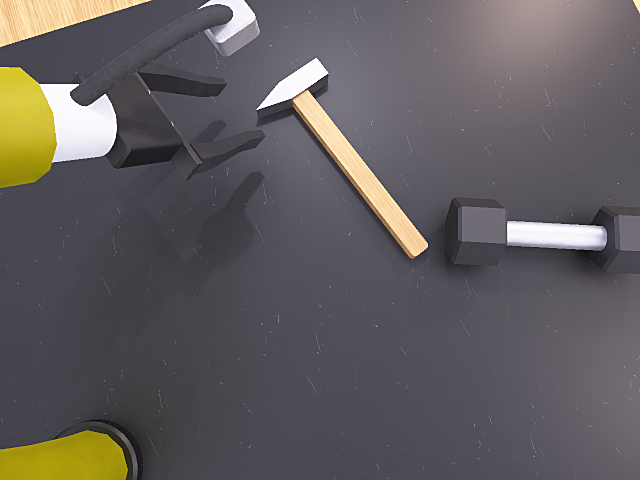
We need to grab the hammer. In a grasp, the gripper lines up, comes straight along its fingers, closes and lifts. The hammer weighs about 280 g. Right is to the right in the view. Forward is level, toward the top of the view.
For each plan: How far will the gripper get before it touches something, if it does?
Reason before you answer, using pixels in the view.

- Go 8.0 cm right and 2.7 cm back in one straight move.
Path of the gripper's tip: [238, 112] to [320, 139]
Height above the table: 4.3 cm to 4.3 cm
Nothing is in the way.
Answer: All the way
